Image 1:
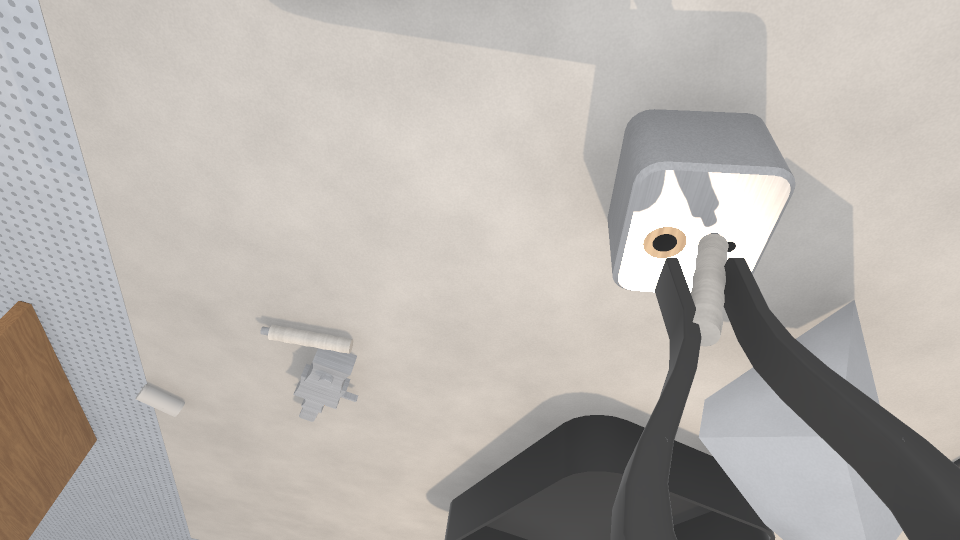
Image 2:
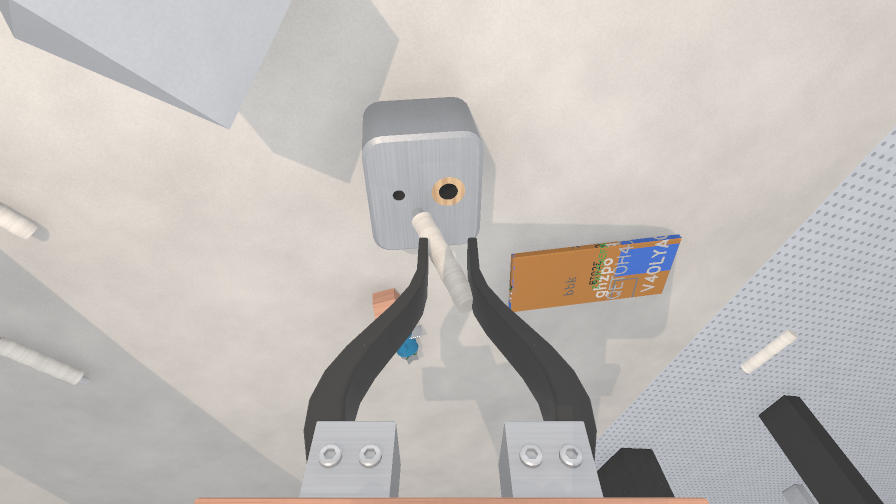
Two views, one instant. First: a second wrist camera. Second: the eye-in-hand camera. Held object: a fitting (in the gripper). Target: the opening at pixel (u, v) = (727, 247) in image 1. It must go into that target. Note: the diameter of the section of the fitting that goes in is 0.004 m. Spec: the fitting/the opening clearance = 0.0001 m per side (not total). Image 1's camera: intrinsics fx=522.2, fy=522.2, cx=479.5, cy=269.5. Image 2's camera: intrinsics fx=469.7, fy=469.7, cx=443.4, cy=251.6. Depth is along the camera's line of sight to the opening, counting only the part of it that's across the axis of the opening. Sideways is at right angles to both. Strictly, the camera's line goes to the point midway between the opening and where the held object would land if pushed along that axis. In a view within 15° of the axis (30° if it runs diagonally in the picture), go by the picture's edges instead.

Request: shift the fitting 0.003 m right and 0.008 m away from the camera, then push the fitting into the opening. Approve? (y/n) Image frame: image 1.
No. Swing the fitting's rear end 9.8° right and 16.6° away from the camera, pivoting on its tip. Then make that move, and push it straight in.
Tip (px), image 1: (714, 238)
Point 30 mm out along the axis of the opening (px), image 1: (753, 324)
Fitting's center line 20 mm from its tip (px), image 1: (709, 274)
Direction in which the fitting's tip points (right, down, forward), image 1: [0.40, -0.52, 0.76]
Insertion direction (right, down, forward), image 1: [0.12, -0.69, 0.71]
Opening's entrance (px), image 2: (398, 195)
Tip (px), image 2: (417, 211)
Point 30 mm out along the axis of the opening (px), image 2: (403, 247)
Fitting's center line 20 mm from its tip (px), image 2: (438, 249)
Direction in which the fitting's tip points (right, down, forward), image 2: [-0.40, -0.71, 0.58]
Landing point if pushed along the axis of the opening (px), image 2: (416, 206)
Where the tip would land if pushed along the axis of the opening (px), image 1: (711, 231)
